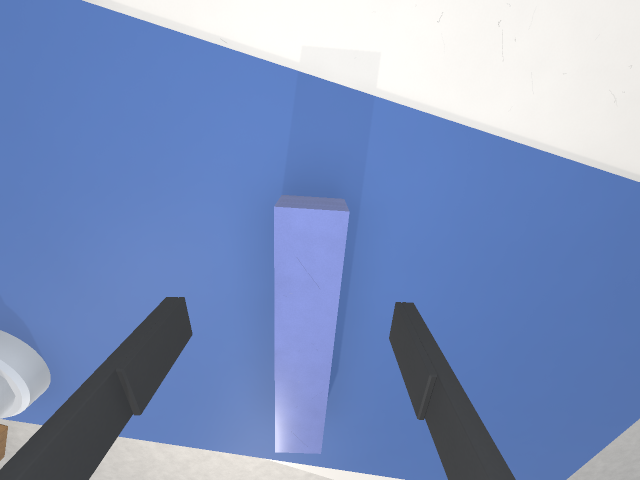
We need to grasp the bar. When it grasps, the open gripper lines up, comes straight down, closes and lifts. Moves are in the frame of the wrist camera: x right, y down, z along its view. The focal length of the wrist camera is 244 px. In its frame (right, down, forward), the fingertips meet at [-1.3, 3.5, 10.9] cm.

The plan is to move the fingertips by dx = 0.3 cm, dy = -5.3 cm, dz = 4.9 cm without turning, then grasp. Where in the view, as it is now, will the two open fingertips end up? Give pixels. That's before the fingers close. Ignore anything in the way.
[234, 209] and [373, 213]

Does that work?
Yes

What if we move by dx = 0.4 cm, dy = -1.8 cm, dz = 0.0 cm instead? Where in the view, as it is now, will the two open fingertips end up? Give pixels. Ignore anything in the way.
[197, 274] and [399, 279]

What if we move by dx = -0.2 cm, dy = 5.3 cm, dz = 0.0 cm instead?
[185, 435] and [387, 438]

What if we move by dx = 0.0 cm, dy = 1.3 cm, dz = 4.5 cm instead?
[227, 313] and [370, 317]

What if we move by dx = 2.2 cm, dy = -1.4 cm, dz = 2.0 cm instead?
[251, 278] and [422, 282]

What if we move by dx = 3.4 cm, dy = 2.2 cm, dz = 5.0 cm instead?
[283, 325] and [421, 328]

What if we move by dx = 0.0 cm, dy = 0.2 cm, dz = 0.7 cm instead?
[197, 315] and [387, 320]

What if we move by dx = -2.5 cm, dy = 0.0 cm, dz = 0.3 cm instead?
[138, 314] and [336, 318]
